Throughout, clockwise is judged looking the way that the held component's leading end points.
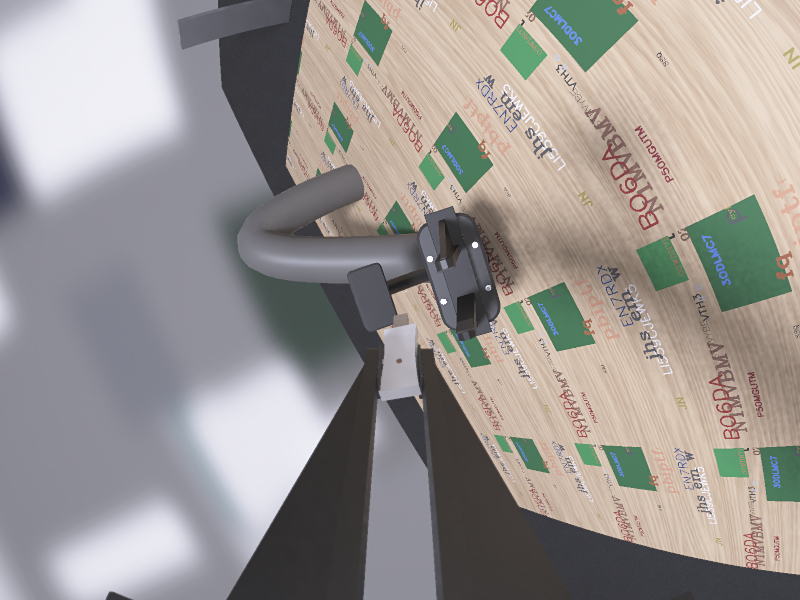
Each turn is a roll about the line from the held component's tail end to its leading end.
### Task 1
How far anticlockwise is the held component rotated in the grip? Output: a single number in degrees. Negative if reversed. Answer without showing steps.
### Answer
+14
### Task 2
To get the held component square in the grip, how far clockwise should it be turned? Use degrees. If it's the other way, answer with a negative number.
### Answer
+14
